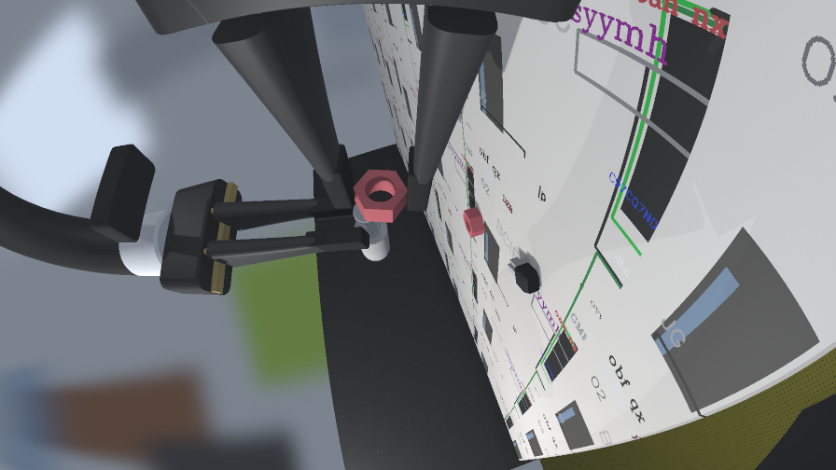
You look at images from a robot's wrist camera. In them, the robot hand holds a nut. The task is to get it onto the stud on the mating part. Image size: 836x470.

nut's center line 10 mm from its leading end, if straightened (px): (379, 195)
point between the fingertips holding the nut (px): (380, 196)
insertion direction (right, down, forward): [-0.04, 0.29, 0.96]
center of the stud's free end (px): (365, 210)
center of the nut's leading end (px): (380, 202)
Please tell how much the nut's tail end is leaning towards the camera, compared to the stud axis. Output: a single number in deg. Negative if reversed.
-8.4
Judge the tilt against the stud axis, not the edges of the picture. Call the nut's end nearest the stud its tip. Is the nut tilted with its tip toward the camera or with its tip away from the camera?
It's tilted 8.4° with its tip toward the camera.
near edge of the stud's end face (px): (367, 221)
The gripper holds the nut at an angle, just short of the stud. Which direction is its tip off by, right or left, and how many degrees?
Left, 4.2 degrees
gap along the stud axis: 12.8 mm
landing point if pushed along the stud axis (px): (381, 210)
